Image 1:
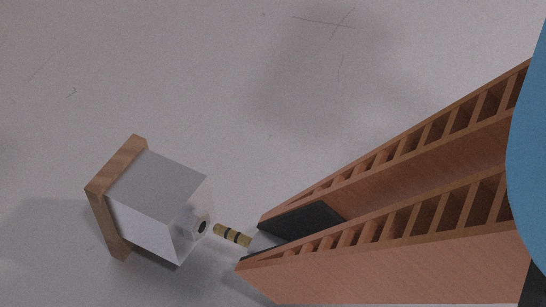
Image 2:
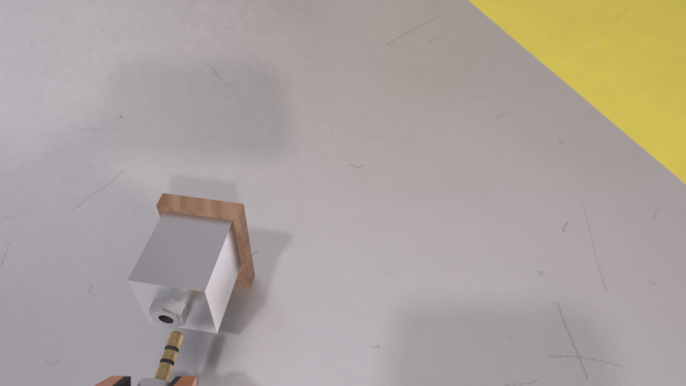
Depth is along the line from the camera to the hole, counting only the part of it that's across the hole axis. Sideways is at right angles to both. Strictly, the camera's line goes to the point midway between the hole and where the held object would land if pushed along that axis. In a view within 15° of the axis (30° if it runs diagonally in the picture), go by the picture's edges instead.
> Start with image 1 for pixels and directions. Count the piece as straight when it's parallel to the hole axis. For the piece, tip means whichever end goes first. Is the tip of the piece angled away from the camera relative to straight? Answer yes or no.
no

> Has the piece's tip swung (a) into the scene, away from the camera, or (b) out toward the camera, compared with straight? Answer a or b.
b

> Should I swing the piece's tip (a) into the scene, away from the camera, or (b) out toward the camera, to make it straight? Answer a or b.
a

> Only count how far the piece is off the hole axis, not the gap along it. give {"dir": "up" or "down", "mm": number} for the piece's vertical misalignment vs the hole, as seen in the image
{"dir": "up", "mm": 2}

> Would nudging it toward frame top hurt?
Yes

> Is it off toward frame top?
Yes

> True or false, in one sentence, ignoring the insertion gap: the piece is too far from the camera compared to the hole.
True, it is too far from the camera.

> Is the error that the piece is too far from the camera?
Yes
